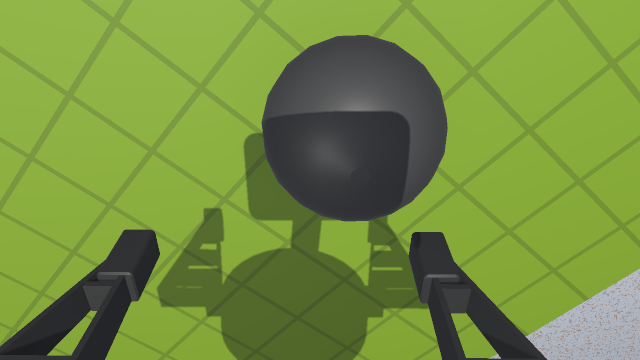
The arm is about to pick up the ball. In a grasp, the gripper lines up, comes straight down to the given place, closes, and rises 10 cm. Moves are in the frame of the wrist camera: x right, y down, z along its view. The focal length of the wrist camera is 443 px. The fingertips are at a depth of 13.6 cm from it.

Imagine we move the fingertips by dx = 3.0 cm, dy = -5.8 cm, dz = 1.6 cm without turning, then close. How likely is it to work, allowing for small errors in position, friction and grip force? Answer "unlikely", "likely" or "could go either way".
unlikely

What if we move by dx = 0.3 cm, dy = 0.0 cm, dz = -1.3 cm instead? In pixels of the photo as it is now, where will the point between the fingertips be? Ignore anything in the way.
(291, 249)

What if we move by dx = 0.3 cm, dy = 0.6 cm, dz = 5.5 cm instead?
(302, 239)

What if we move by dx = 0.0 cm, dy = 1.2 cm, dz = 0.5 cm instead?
(285, 279)

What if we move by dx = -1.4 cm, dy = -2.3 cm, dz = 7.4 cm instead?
(266, 172)

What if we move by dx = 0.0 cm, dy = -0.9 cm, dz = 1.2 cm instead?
(287, 212)

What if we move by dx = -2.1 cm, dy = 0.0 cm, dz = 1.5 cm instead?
(225, 237)

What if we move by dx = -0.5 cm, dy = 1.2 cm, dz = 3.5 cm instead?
(277, 262)
